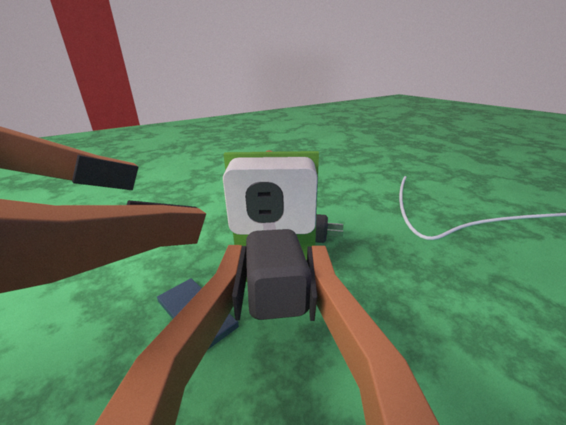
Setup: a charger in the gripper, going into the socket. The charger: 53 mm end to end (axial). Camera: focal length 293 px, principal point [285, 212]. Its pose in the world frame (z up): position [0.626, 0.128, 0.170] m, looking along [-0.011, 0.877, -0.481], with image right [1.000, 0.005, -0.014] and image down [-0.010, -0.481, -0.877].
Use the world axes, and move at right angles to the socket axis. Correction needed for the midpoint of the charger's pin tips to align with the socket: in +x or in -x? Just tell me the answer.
-x

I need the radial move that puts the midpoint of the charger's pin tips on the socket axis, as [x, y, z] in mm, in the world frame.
[-4.6, 0.0, 0.2]

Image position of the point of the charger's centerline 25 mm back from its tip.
[273, 258]

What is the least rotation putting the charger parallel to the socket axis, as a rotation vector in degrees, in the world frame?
[6, 0, -8]

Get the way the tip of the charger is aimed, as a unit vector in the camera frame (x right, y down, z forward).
[-0.14, -0.37, 0.92]

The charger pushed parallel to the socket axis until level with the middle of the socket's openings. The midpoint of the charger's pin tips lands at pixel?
[272, 203]

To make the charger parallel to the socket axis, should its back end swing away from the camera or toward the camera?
away

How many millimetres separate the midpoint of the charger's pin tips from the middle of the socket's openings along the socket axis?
36 mm

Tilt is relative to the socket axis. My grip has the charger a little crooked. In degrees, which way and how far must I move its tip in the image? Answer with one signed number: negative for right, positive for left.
-7°

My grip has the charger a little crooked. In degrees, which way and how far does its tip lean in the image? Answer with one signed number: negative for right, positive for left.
7°

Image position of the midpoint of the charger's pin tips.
[268, 234]

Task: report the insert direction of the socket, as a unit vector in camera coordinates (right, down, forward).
[0.00, -0.48, 0.88]

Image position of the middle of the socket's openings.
[264, 203]

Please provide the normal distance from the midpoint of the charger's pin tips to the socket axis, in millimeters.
5 mm
